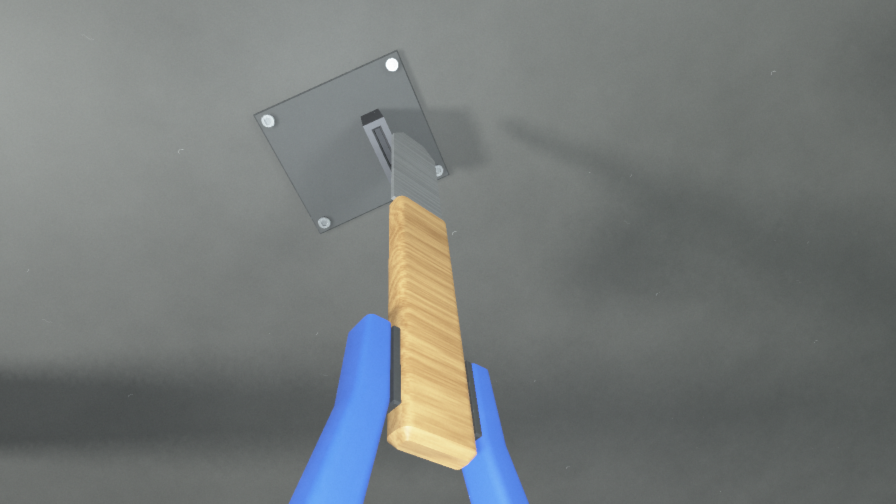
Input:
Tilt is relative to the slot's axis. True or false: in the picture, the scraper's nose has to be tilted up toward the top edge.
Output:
False
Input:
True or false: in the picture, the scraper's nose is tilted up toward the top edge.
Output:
True
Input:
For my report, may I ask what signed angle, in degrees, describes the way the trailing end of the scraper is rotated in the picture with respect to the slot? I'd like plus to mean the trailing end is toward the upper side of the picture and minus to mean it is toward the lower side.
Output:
-19°
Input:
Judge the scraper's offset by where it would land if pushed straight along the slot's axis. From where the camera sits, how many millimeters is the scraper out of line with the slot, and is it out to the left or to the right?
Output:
11 mm, to the right
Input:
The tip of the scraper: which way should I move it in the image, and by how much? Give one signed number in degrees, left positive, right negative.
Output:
5°
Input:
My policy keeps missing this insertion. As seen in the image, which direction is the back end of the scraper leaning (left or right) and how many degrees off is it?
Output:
Left, 5 degrees
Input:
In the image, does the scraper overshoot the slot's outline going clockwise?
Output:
No.
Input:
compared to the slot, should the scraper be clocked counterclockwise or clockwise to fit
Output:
clockwise
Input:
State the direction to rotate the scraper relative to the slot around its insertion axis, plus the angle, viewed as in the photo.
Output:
clockwise, 29°
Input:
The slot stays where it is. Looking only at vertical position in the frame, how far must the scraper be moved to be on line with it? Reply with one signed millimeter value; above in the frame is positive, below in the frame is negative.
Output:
-7 mm
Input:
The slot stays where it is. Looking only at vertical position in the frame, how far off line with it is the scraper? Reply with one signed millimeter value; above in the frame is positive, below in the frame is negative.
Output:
+7 mm
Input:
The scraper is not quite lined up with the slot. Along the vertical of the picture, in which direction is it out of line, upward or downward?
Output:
Upward
